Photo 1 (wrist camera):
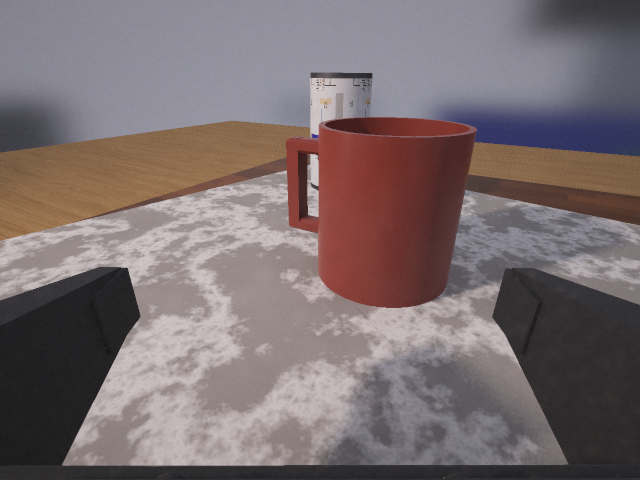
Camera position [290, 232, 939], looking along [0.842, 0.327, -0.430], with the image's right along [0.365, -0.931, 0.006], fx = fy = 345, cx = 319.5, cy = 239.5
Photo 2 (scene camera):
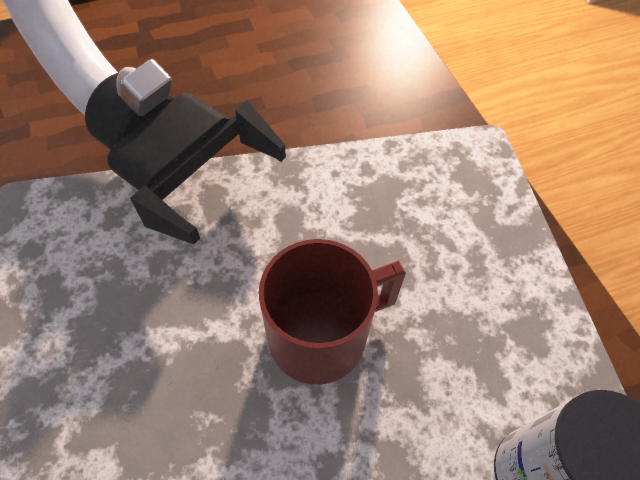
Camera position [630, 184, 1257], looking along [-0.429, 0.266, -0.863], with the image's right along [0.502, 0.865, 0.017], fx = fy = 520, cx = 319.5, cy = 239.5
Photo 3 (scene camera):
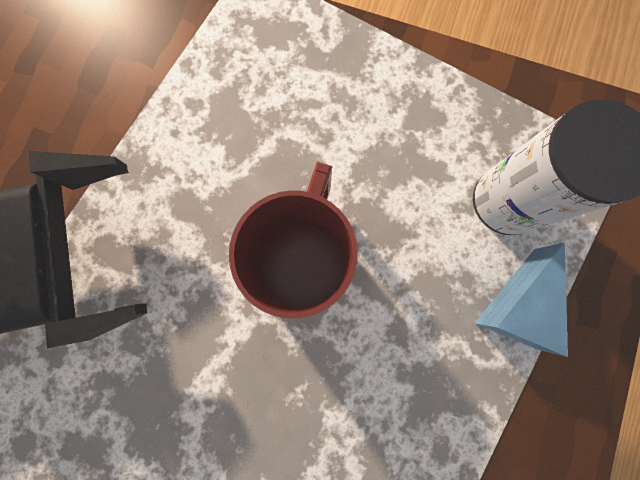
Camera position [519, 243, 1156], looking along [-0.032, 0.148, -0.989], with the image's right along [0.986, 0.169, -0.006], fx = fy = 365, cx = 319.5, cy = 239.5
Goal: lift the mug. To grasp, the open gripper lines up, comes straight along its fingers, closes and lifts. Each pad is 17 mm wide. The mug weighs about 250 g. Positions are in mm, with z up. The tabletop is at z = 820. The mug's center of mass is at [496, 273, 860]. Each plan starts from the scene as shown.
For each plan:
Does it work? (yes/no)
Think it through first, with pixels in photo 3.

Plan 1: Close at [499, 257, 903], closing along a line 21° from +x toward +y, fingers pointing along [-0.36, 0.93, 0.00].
Open fingertips: [221, 284] and [372, 254]
Their height above the table: 83 mm
Way in: clear.
The fingers overlap it by 32 mm from their tips.
Width at the pads: 81 mm
Once gripped, the pads press on it about 10° from head-on.
Weight: about 250 g
Center of mass: [300, 253]
The pads can hold that.
Answer: yes

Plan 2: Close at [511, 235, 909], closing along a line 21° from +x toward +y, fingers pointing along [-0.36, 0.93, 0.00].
Open fingertips: [230, 320] and [386, 289]
Their height above the table: 89 mm
Way in: clear.
The fingers overlap it by 7 mm from their tips.
They meet a corner or a slope.
That's too steep for friction to hold.
Answer: no

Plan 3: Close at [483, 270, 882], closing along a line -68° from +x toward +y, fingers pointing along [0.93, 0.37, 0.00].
Open fingertips: [268, 184] and [295, 321]
Their height above the table: 62 mm
Way in: clear.
The fingers overlap it by 33 mm from their tips.
Width at the pads: 80 mm
Once gripped, the pads press on it about 20° from head-on.
Weight: about 250 g
Center of mass: [300, 253]
The pads can hold that.
Answer: yes
